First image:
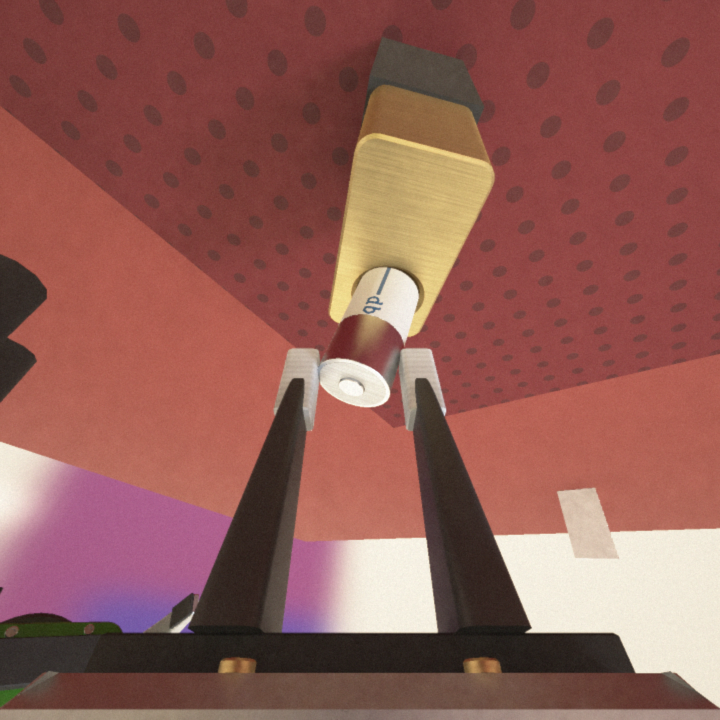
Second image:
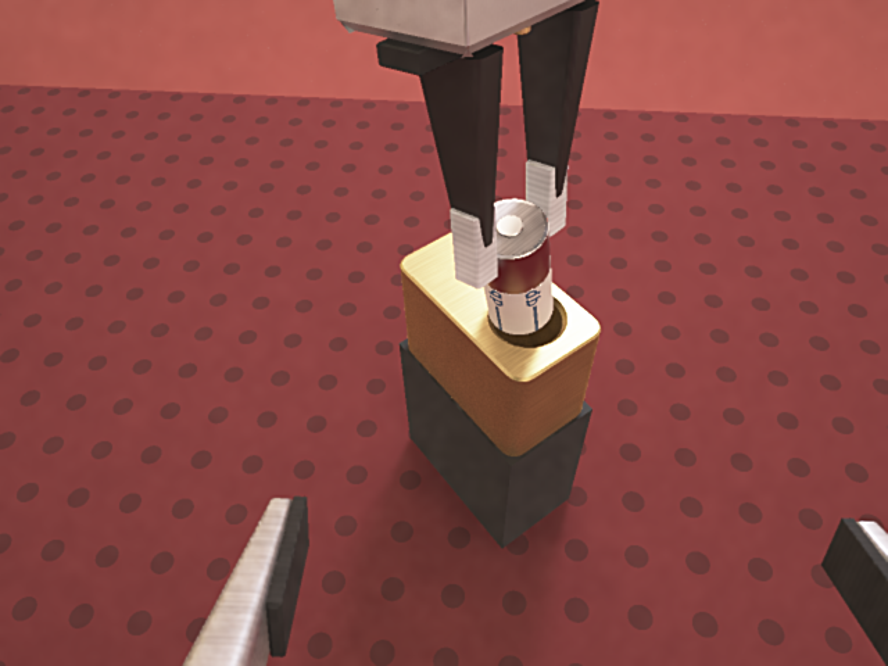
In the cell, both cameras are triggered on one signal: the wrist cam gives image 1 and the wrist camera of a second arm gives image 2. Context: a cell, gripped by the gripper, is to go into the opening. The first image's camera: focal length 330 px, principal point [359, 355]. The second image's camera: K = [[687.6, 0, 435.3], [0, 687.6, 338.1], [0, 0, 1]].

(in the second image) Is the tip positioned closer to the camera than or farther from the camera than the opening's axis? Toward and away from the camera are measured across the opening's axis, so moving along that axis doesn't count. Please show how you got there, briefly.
The second image: tip at [520, 307], opening at [527, 316]
The first image: tip at [388, 292], opening at [387, 296]
Let g be the gap along the axis, d the offset away from the second image's camera, and s the offset to the right in the second image
s ≈ -3.3 mm
In the second image it looks 3.5 mm out along the axis: 0.66 g + 0.75 d + 0.01 s = 3.5
In the first image it looks -1.5 mm out along the axis: 0.65 g - 0.41 d + 0.64 s = -1.5
Solving: g = 2.5 mm, d = 2.5 mm
Final answer: Farther
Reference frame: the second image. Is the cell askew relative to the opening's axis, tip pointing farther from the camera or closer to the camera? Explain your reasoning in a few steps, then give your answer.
Tip at [520, 307]
50 mm back along its center line: [510, 227]
If it were straight, that would be at [529, 211]
The difference has a component of 15.8 px closer to the camera
At about 1.94 px/mm, that's 15.8 / 1.94 = 8.1 mm
Its tail end leans asin(8.1 / 50) = 9° that way, so its tip points farther from the camera
Final answer: Farther
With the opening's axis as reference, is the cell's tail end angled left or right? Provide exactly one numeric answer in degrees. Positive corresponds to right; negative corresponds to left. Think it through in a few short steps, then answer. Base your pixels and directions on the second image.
Tip at [520, 307]
50 mm back along its center line: [510, 227]
If it were straight, that would be at [529, 211]
The difference has a component of 17.3 px left
At about 2.93 px/mm, that's 17.3 / 2.93 = 5.9 mm
Its tail end leans asin(5.9 / 50) = 7° that way, so its tip points right
Final answer: -7
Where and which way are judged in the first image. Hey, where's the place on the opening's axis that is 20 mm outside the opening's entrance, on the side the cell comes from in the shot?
[385, 329]
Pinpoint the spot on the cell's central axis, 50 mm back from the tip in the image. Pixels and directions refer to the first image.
[352, 385]
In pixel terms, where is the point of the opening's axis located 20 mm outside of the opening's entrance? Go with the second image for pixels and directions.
[531, 282]
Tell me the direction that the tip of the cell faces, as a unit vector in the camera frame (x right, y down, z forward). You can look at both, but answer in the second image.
[0.17, 0.50, 0.85]
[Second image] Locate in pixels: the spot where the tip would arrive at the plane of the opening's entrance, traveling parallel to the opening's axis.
[520, 311]
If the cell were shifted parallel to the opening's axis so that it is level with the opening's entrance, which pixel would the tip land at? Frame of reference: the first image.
[388, 289]
